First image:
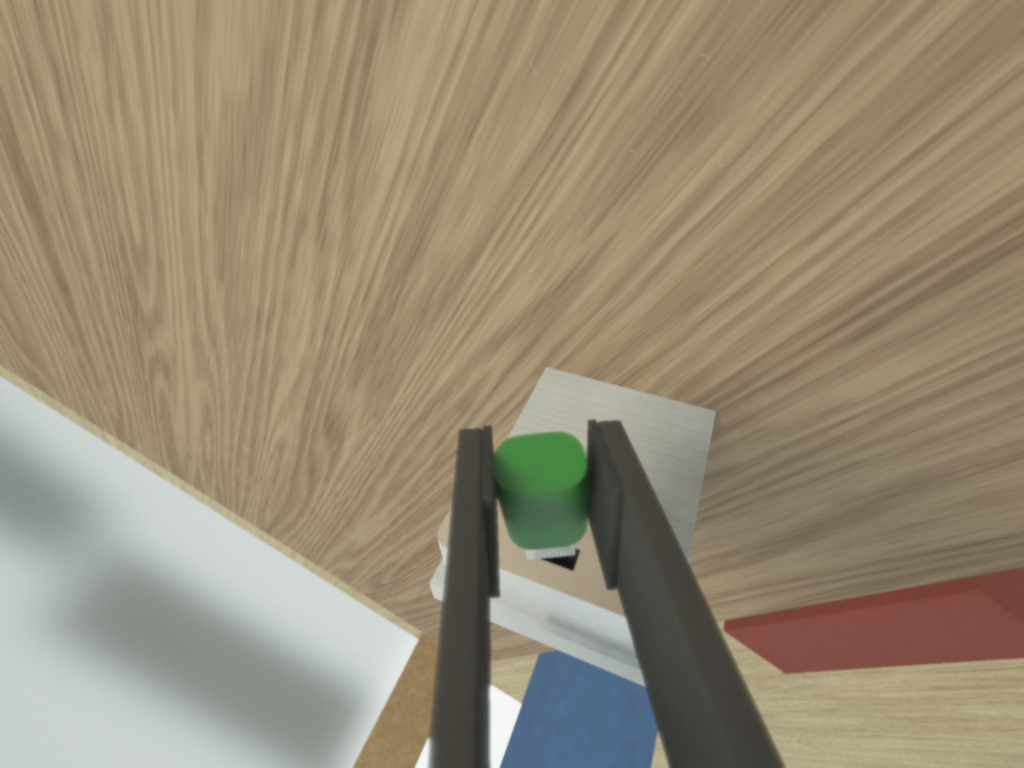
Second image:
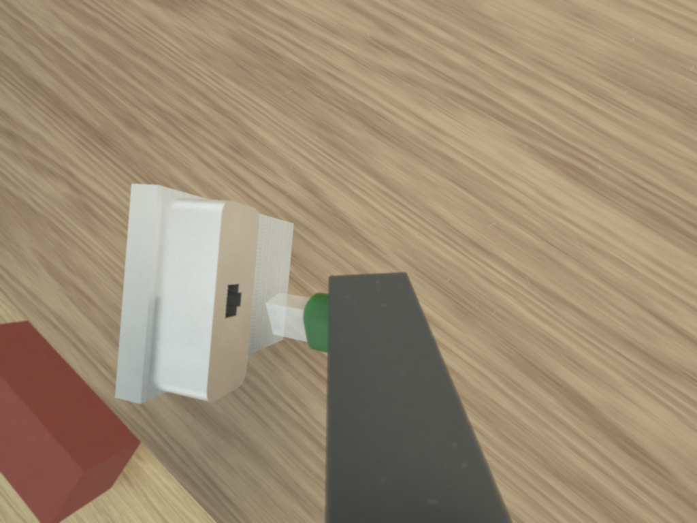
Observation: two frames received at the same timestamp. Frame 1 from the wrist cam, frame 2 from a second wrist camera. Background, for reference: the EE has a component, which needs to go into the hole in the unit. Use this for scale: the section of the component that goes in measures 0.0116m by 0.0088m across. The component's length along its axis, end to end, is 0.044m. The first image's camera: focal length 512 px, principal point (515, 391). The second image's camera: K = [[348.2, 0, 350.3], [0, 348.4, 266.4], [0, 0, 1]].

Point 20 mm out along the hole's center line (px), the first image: (560, 516)
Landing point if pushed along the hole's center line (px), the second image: (215, 304)
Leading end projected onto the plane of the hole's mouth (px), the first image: (547, 584)
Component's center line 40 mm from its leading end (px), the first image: (540, 470)
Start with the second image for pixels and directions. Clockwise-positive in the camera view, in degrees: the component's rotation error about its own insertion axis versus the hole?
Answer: -26°
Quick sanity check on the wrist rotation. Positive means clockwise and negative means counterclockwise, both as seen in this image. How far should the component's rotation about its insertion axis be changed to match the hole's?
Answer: 26°
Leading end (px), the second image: (275, 313)
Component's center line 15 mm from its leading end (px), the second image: (315, 320)
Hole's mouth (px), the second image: (232, 300)
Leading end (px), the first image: (549, 543)
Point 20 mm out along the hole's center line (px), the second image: (282, 307)
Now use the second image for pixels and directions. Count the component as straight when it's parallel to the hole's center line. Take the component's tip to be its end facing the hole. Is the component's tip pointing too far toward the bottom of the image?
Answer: No
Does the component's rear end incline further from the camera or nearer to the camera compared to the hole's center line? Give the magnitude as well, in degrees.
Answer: Nearer, 11 degrees
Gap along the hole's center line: 22 mm
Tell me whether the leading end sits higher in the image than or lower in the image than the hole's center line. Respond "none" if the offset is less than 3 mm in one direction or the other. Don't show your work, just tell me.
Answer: none
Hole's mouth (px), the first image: (557, 553)
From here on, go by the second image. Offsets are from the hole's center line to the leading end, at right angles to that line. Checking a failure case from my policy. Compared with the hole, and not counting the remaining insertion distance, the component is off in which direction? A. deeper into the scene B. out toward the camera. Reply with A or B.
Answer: B
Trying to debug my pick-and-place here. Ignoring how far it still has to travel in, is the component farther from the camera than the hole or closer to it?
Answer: Closer
